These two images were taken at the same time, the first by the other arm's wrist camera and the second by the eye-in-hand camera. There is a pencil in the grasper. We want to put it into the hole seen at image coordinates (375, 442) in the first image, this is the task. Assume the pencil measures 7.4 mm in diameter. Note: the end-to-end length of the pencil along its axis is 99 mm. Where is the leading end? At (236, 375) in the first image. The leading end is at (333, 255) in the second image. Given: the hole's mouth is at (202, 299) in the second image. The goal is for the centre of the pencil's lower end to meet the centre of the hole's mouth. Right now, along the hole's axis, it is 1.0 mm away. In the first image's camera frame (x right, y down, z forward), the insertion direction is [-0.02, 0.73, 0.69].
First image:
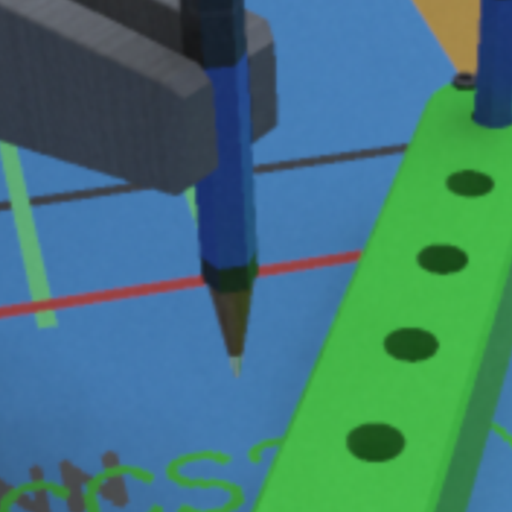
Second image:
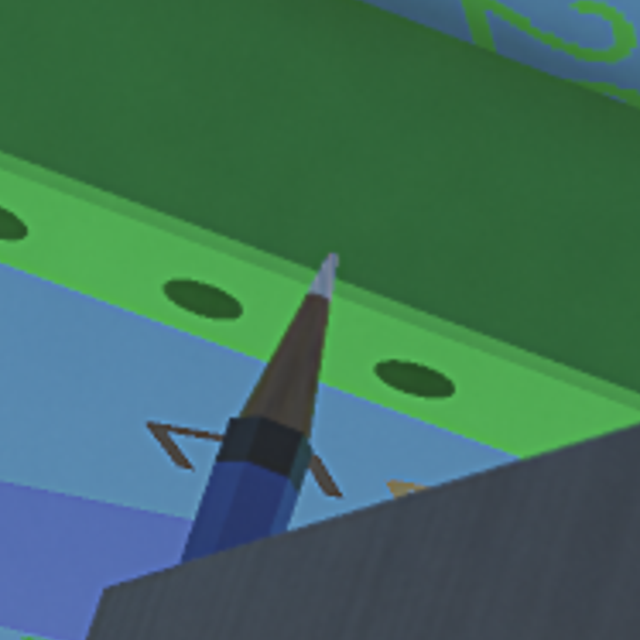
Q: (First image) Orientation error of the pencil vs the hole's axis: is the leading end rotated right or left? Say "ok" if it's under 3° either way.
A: ok
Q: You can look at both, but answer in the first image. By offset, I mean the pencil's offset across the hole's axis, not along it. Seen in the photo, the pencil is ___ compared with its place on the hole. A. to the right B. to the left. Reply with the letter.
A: B
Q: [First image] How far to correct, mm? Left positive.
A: -18 mm
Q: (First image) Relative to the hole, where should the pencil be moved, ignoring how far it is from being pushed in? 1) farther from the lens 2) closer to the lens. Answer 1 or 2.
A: 2
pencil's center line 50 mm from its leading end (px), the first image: (214, 37)
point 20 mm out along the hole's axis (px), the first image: (377, 319)
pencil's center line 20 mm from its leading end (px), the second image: (257, 475)
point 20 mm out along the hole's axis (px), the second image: (134, 497)
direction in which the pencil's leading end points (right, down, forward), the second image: [0.33, -0.93, 0.17]
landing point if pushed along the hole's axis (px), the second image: (337, 244)
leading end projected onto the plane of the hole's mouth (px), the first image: (237, 381)
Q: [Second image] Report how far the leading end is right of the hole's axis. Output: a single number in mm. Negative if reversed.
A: 9
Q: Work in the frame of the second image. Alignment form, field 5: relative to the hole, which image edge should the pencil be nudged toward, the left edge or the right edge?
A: Left edge
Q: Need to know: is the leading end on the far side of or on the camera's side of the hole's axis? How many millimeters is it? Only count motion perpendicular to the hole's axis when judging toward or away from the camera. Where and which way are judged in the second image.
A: camera's side, 20 mm
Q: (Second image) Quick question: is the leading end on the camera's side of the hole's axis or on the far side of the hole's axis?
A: camera's side
